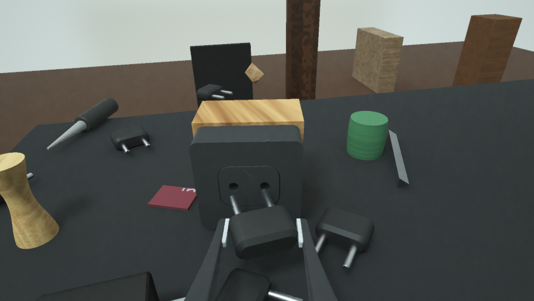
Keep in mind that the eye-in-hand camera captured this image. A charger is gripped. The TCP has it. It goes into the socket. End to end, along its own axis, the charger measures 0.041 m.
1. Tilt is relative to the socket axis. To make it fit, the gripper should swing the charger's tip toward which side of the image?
Right
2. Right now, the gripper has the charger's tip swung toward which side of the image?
Left
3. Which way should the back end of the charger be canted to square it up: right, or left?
It should be canted left.
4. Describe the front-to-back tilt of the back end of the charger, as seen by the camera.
Leaning away from the camera
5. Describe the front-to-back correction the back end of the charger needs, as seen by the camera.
Leaning toward the camera
